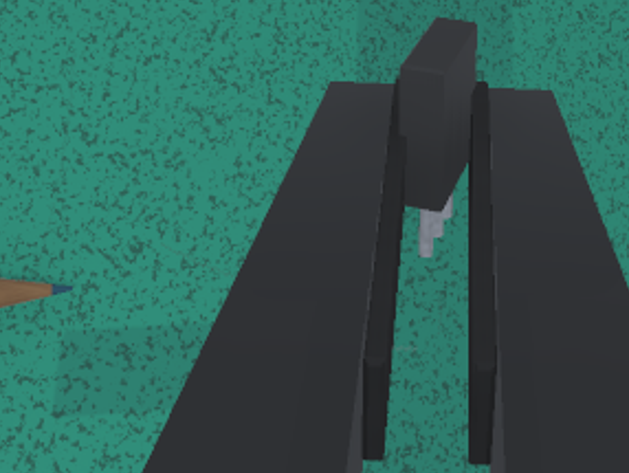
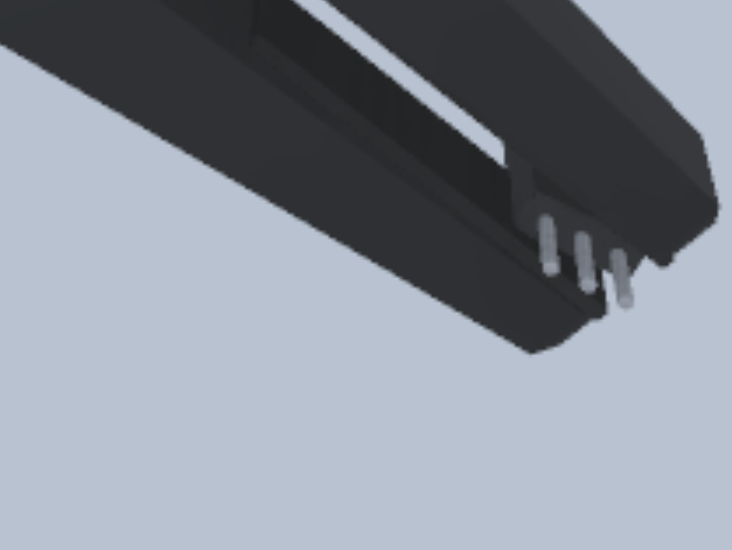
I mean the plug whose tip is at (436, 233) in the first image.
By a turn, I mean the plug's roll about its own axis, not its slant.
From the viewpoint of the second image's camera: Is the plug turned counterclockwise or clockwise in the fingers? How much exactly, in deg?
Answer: Counterclockwise, 16°
